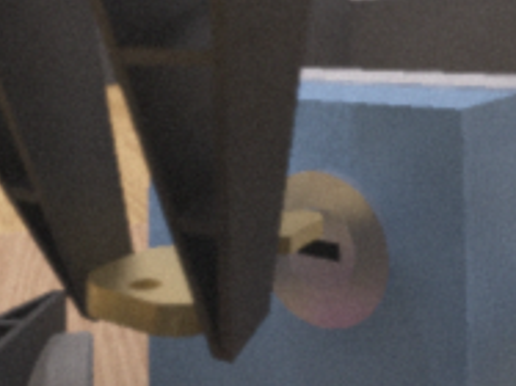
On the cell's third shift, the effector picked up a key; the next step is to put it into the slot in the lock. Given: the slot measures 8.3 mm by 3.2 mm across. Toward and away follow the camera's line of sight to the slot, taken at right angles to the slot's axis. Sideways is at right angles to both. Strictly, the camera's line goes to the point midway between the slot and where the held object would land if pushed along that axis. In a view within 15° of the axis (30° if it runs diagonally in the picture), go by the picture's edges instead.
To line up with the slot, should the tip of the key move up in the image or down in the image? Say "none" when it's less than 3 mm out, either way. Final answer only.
down

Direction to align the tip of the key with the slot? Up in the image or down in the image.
down

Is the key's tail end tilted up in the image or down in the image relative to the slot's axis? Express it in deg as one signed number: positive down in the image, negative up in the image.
1

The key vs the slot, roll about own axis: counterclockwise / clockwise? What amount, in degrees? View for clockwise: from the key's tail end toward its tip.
0°
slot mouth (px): [318, 248]
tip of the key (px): [313, 219]
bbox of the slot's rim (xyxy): [297, 235, 340, 263]
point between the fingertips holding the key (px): [172, 315]
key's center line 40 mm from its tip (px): [158, 294]
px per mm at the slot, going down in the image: 6.3
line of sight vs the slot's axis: 34°
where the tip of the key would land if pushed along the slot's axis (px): [317, 217]
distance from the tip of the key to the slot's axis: 5.2 mm
